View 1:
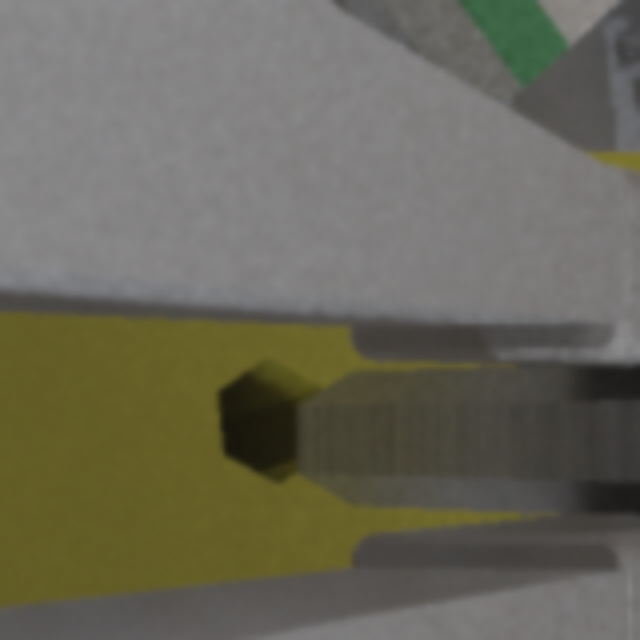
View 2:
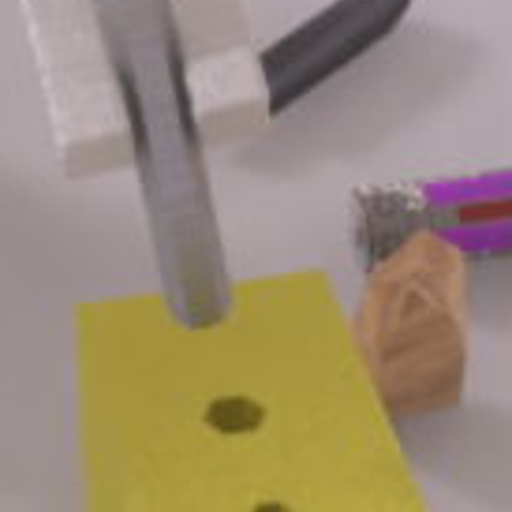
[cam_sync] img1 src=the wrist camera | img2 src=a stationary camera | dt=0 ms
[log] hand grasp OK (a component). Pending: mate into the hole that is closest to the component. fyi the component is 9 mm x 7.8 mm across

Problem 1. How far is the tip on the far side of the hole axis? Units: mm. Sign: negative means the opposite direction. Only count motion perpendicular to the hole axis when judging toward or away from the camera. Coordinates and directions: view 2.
+1.7

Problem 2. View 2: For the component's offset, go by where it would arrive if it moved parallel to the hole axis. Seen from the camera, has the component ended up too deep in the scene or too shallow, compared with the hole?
Too deep

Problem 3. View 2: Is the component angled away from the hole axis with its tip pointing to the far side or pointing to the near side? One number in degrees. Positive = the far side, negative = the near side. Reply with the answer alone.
+3

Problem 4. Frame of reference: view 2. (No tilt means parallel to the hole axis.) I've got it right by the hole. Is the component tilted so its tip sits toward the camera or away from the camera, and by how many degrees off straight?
Tip away from the camera, 3°

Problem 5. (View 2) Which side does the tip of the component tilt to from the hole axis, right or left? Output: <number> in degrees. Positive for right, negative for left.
+8

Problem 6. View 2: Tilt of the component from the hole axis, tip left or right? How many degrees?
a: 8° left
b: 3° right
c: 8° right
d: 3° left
c
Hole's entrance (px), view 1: [273, 421]
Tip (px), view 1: [352, 438]
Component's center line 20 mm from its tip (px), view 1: [508, 439]
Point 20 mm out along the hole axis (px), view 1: [402, 375]
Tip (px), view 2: [201, 309]
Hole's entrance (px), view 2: [234, 415]
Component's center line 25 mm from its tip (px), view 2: [170, 165]
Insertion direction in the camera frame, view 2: [0.07, 0.85, 0.52]
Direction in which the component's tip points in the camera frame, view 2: [0.22, 0.81, 0.54]
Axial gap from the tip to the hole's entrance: 16.9 mm
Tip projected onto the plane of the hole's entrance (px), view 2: [204, 407]
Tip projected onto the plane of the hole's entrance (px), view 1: [245, 473]

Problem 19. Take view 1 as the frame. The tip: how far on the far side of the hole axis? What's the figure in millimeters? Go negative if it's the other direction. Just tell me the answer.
-3.4

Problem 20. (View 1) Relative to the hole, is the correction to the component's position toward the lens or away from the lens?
Away from the lens
